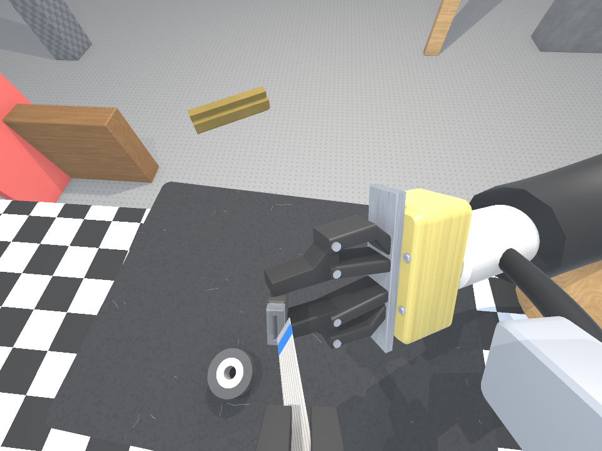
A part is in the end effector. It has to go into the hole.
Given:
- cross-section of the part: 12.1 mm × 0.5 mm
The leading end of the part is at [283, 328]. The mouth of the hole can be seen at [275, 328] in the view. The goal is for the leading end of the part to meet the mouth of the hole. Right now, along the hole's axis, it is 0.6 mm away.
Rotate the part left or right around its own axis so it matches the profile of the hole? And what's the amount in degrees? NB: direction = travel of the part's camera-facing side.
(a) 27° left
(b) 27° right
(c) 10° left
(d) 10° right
a

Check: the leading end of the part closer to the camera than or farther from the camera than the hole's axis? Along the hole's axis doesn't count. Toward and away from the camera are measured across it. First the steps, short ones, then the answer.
Tip at [283, 328], hole at [275, 328]
Gap along the axis ≈ 0.6 mm
Pushed straight in, it lands at [283, 327]
Its miss has a component of 2.2 px closer to the camera
Scale that way ≈ 1.81 px/mm
Offset = 2.2 / 1.81 = 1.2 mm
So: closer

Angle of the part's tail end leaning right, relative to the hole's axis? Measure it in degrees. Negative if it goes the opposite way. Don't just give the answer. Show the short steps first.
Tip at [283, 328]
30 mm back along its center line: [291, 389]
If it were straight, that would be at [275, 389]
The difference has a component of 15.7 px right
At about 2.93 px/mm, that's 15.7 / 2.93 = 5.4 mm
Its tail end leans asin(5.4 / 30) = 10° that way, so its tip points left
So: 10

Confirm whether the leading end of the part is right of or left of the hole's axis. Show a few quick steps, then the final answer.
Tip at [283, 328], hole at [275, 328]
Gap along the axis ≈ 0.6 mm
Pushed straight in, it lands at [283, 327]
Its miss has a component of 7.8 px right
Scale that way ≈ 2.23 px/mm
Offset = 7.8 / 2.23 = 3.5 mm
So: right
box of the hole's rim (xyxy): [273, 316, 277, 340]
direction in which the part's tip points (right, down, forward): [-0.16, -0.34, 0.93]
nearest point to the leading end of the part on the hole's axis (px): [275, 329]
